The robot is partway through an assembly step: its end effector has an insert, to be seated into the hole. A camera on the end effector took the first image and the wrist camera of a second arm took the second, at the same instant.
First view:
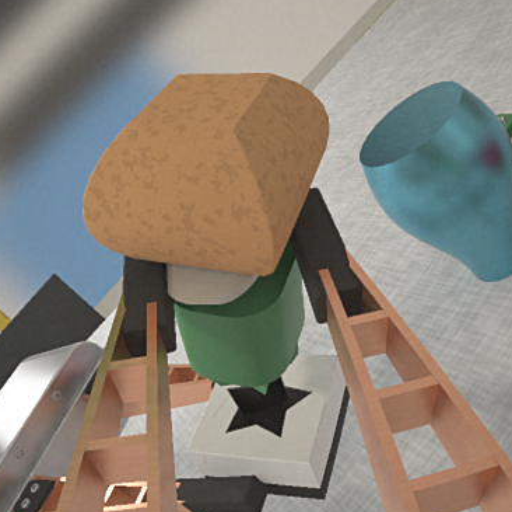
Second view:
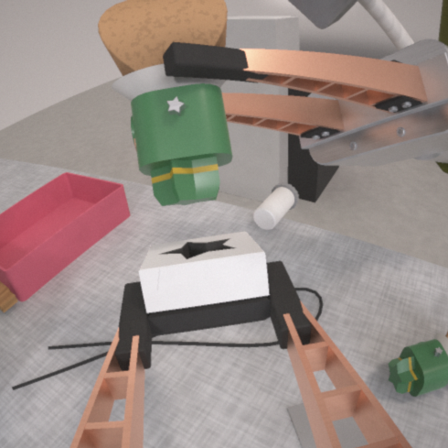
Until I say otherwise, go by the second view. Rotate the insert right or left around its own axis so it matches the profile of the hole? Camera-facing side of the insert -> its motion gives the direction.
Right
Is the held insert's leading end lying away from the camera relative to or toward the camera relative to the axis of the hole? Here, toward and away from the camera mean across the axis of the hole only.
Away
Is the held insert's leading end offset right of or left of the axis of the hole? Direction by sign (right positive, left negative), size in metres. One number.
-0.0004
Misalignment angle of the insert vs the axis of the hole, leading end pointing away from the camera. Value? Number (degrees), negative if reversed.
-11
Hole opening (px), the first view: (264, 402)
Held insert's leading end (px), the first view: (253, 366)
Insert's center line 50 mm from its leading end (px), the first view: (227, 227)
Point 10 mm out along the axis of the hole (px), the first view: (254, 382)
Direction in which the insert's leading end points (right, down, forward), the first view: [0.17, 0.81, 0.56]
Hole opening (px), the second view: (199, 247)
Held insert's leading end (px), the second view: (191, 201)
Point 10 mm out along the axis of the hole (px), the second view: (195, 220)
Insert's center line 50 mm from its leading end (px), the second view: (173, 74)
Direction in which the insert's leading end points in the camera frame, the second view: [0.14, 0.99, 0.09]
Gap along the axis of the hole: 0.0168 m
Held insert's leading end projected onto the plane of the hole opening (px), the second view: (198, 247)
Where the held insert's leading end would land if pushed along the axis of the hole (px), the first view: (269, 401)
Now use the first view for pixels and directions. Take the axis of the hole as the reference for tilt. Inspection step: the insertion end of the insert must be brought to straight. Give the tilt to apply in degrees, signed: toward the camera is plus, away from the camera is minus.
7°
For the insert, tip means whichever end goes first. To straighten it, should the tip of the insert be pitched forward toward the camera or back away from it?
The tip should be pitched forward toward the camera.
